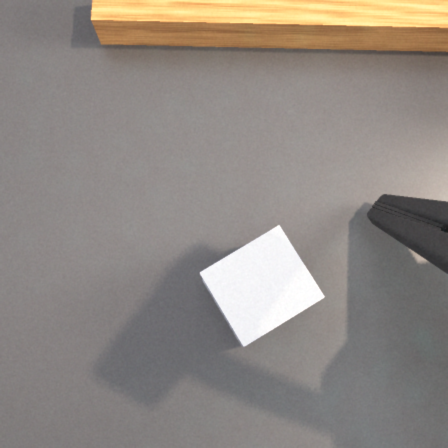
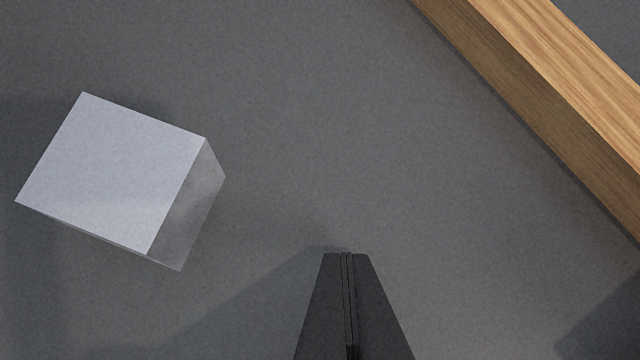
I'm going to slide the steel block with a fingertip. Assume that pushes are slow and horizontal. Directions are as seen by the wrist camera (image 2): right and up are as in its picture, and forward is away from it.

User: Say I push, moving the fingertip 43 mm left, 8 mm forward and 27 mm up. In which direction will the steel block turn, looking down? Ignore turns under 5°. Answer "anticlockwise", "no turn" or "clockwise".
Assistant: anticlockwise

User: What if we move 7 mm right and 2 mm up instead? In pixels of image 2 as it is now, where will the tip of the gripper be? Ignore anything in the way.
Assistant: [369, 254]
